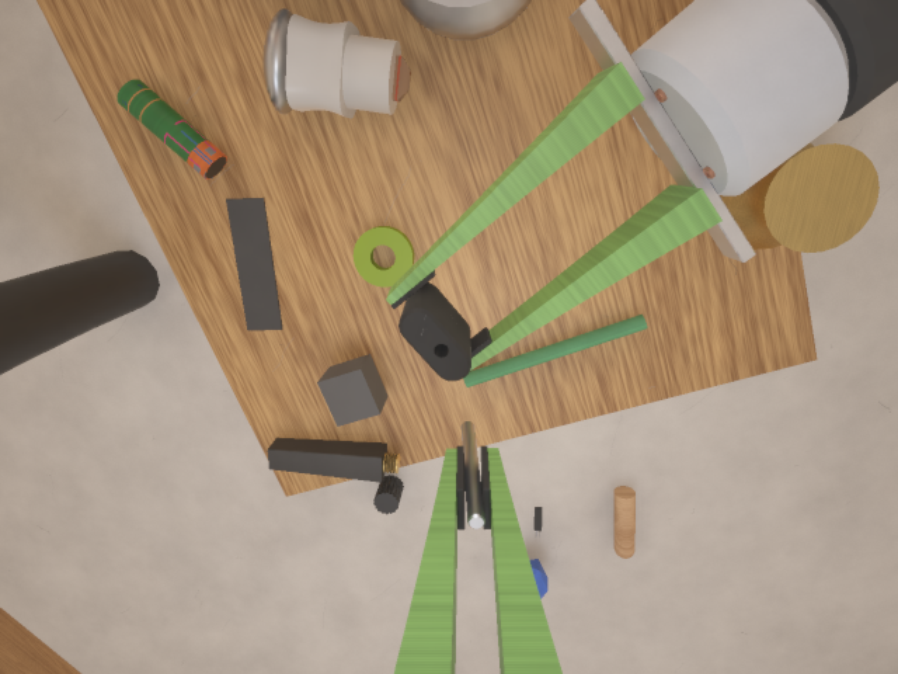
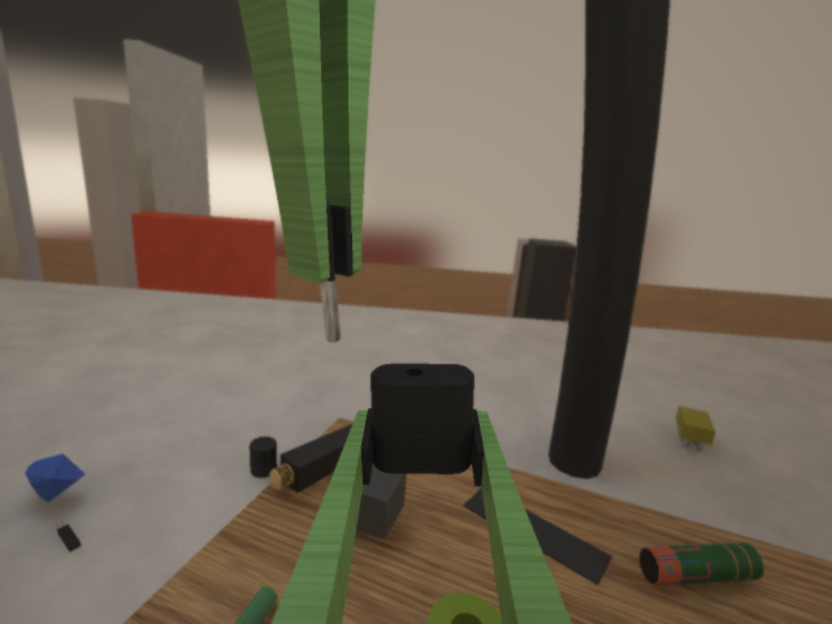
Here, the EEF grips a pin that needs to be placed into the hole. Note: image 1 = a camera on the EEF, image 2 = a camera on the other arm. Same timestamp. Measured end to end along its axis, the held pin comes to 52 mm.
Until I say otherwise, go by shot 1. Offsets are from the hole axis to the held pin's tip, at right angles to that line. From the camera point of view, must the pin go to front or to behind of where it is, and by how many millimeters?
To front, 28.0 mm
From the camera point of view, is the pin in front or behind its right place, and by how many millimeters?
Behind, 28.0 mm
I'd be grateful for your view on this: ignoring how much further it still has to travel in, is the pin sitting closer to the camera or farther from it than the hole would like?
farther
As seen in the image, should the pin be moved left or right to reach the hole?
Left
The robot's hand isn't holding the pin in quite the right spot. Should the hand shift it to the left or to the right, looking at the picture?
It should shift it to the left.
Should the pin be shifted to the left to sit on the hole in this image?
Yes
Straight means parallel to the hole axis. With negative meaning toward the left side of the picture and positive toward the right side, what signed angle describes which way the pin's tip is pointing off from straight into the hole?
-2°
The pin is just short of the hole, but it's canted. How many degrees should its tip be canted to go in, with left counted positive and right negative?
-2°
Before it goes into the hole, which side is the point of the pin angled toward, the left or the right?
It's angled toward the left.
